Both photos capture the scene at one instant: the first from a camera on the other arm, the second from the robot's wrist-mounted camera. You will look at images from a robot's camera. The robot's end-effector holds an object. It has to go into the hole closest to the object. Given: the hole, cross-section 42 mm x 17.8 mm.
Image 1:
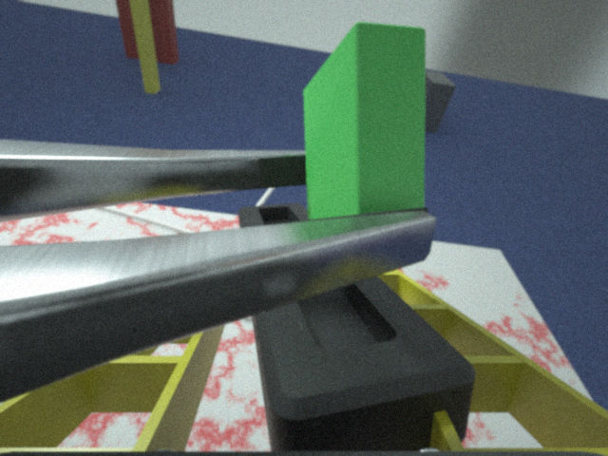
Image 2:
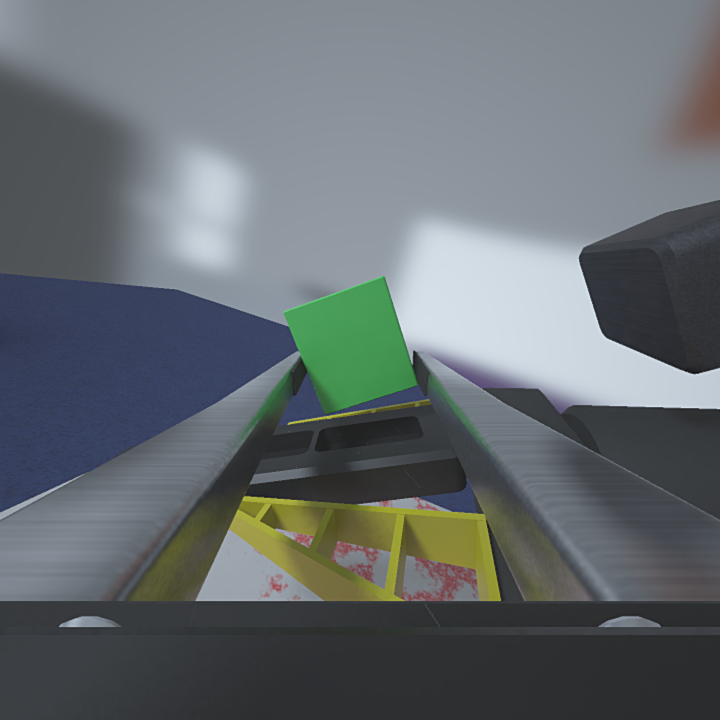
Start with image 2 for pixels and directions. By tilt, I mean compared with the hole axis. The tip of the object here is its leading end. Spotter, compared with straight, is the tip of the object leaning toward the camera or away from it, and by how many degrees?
Toward the camera, 2°
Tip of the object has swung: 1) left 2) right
2
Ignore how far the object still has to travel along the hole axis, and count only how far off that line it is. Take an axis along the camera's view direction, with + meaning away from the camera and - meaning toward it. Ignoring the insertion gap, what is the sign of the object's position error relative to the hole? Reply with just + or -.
+
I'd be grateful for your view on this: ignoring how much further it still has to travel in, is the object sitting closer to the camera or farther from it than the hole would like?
farther
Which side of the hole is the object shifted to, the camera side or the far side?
The far side, 4.7 mm.
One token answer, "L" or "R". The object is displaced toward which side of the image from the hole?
R
